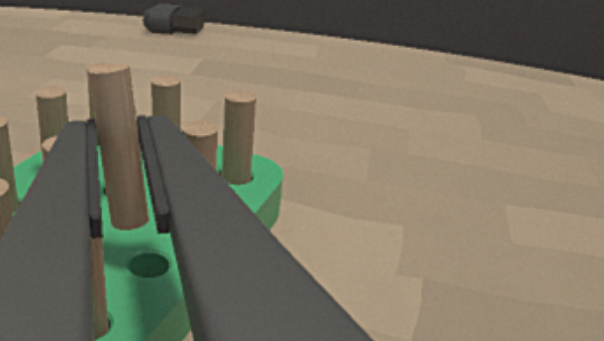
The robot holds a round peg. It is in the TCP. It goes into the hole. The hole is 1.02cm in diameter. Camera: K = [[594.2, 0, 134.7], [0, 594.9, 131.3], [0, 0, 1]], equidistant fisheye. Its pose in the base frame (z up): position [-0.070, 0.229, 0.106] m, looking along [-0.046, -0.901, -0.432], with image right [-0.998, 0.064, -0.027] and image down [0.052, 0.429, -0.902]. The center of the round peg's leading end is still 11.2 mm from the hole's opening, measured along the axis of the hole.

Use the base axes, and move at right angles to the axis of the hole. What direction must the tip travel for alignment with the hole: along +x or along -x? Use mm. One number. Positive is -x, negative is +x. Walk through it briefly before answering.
Move right ≈ 4.3 mm, along [-1.00, 0.05, 0.00]
Move to the far side ≈ -2.1 mm, along [-0.05, -1.00, 0.00]
x: 4.3 × -1.0 + -2.1 × -0.05 = -4.2 mm
So: 4.2
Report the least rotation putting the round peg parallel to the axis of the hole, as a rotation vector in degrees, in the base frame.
[-8, -5, 0]
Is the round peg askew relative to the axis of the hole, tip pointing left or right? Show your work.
Tip at (130, 221)
30 mm back along its center line: (113, 100)
If it were straight, that would be at (125, 105)
The difference has a component of 12.9 px left
At about 4.57 px/mm, that's 12.9 / 4.57 = 2.8 mm
Its rear end leans asin(2.8 / 30) = 5° that way, so its tip points right
So: right
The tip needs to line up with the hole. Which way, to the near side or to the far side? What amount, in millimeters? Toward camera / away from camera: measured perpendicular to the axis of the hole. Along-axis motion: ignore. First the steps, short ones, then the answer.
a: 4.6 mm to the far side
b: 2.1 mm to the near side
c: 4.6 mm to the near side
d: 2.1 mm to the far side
Tip at (130, 221), hole at (149, 262)
Gap along the axis ≈ 11.2 mm
Pushed straight in, it lands at (131, 258)
Its miss has a component of 5.1 px to the far side
Scale that way ≈ 2.47 px/mm
Offset = 5.1 / 2.47 = 2.1 mm
So: b
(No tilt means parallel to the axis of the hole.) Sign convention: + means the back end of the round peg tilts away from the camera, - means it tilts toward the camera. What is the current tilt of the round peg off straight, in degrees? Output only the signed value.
+8
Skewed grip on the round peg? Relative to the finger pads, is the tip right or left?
right
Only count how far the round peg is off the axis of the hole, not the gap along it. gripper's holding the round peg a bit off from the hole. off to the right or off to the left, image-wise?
to the left
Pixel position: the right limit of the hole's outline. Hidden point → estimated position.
(169, 262)
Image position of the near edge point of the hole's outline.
(149, 275)
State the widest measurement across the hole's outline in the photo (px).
41 px
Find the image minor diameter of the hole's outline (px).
25 px
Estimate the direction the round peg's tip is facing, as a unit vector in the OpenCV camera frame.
[0.12, 0.95, 0.30]
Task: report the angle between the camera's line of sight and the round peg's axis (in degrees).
64°
